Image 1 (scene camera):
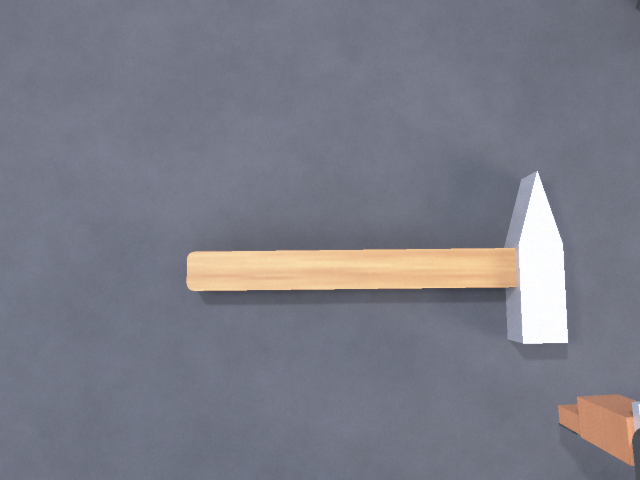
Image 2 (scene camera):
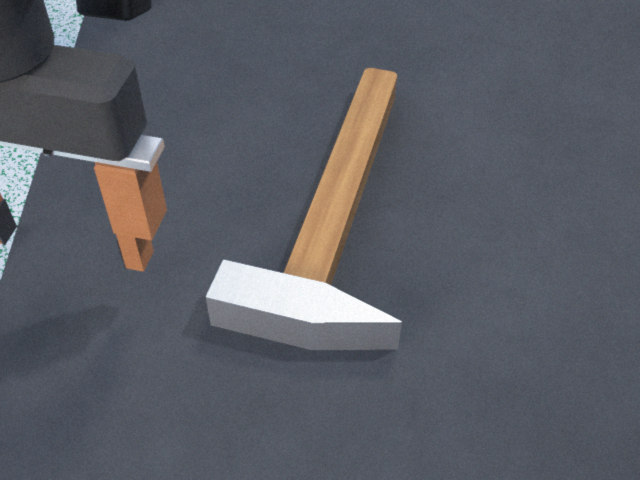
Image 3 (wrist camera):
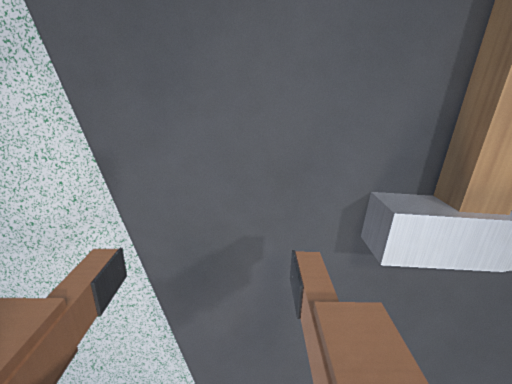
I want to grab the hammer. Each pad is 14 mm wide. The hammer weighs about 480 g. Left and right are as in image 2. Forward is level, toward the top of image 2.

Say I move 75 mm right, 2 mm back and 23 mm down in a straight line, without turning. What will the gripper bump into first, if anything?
The hammer
